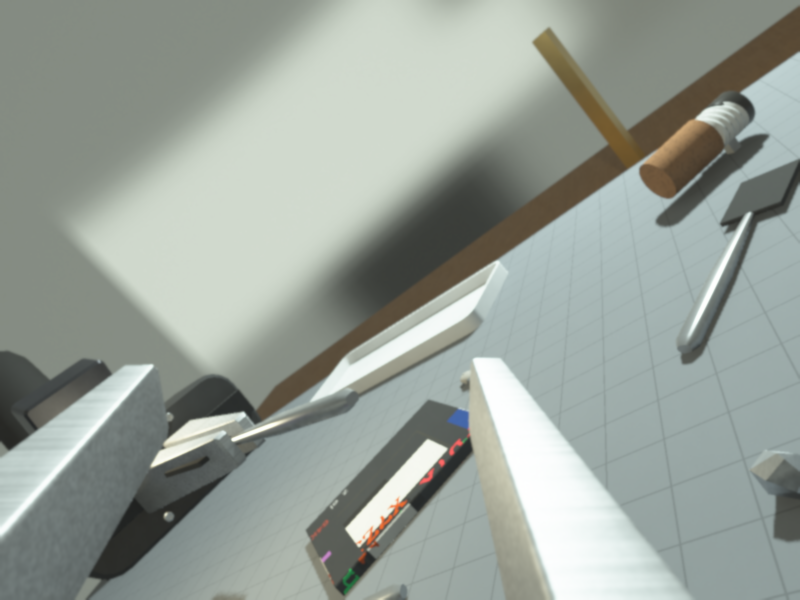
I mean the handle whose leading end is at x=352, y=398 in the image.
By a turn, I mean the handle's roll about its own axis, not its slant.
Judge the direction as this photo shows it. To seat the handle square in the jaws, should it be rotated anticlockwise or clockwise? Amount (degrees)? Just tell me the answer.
Anticlockwise, 4°
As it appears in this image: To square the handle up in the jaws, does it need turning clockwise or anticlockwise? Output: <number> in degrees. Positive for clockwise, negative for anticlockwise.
-4
